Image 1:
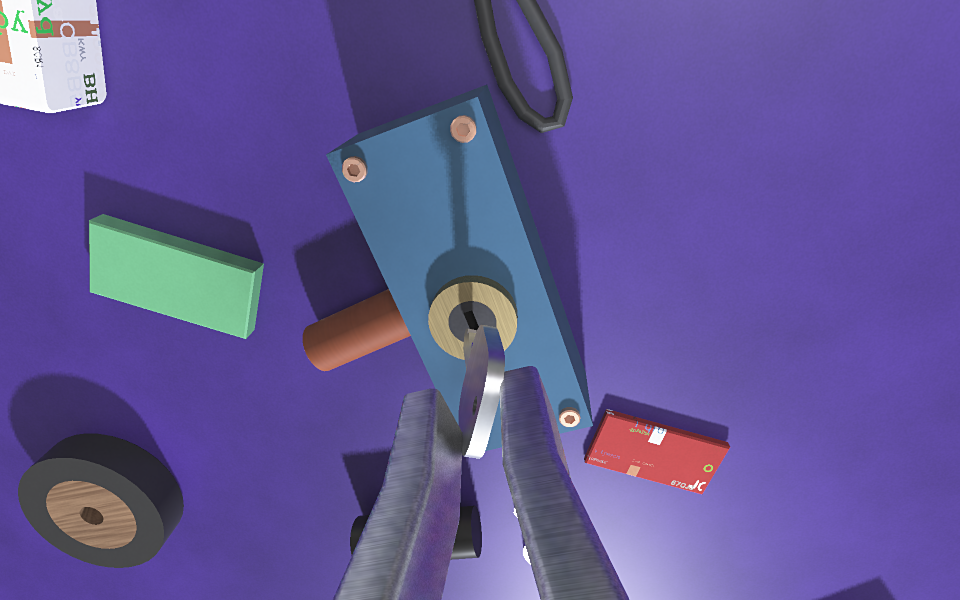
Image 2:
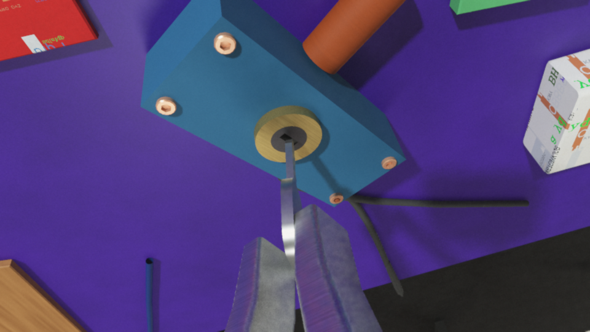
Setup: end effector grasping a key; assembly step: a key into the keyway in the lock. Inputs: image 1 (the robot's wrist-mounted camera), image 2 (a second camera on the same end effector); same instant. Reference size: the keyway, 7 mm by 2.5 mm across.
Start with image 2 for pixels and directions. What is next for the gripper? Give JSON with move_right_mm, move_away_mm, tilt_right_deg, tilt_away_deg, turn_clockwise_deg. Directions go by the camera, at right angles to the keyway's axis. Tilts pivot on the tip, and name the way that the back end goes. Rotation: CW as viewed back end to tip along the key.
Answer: {"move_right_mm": -0.1, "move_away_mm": 1.7, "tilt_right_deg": 8, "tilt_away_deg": -8, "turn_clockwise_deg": -34}

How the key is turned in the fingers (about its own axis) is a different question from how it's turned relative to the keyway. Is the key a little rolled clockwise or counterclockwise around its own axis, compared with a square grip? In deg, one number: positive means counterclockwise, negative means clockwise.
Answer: -31
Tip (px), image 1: x=469, y=332
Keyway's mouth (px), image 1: x=472, y=322
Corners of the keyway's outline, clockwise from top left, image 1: x=463, y=312, x=472, y=310, x=481, y=332, x=472, y=335
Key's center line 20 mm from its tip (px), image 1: x=475, y=367
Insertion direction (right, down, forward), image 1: [0.09, -0.43, 0.90]
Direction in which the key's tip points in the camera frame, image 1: [-0.09, -0.34, 0.94]
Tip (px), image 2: x=289, y=141
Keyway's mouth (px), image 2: x=289, y=139
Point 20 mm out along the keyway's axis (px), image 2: x=299, y=184
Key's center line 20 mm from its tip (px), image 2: x=292, y=193
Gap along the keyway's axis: 2.4 mm
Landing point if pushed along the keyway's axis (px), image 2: x=288, y=136
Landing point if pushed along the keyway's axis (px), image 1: x=470, y=328
